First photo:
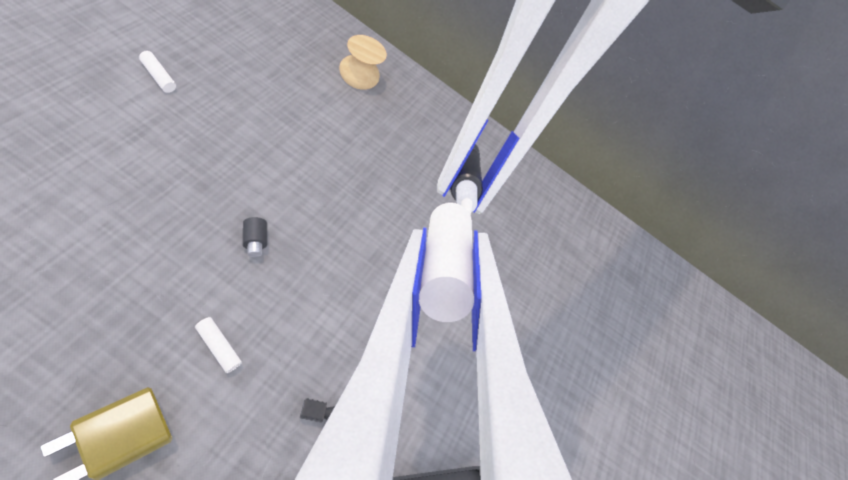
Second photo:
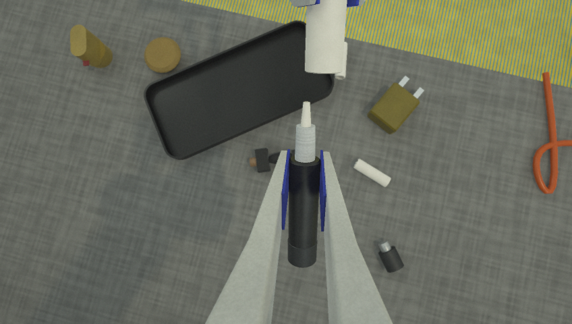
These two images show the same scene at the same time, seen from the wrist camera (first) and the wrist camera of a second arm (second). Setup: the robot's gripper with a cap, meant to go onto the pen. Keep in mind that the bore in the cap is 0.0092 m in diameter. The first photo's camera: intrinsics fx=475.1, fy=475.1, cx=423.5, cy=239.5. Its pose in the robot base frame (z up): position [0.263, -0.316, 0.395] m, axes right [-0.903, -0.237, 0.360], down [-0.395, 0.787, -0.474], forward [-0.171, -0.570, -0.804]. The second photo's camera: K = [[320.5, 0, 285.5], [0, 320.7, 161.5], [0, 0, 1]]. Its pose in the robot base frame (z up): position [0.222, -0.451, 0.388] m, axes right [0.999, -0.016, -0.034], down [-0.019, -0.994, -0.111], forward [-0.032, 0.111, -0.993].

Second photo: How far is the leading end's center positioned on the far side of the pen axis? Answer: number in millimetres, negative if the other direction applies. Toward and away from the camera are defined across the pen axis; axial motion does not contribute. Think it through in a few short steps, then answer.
The second photo: leading end at [323, 71], pen at [306, 102]
The first photo: leading end at [450, 221], pen at [467, 213]
Let g be the gap along the axis, d the offset away from the second photo's camera, and s the offset to the right in the second photo
s ≈ 5.5 mm
In the second photo it looks 10.6 mm out along the axis: 0.98 g + 0.19 d = 10.6
In the first photo it looks 2.3 mm out along the axis: 0.41 g + 0.77 d - 0.49 s = 2.3
Solving: g = 10.7 mm, d = 0.8 mm
Answer: 0.8
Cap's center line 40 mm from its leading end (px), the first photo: [446, 292]
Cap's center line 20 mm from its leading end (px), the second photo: [326, 8]
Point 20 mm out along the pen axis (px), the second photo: [308, 42]
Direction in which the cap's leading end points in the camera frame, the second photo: [-0.01, 0.93, 0.37]
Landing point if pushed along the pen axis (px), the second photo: [321, 102]
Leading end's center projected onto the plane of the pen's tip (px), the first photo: [451, 208]
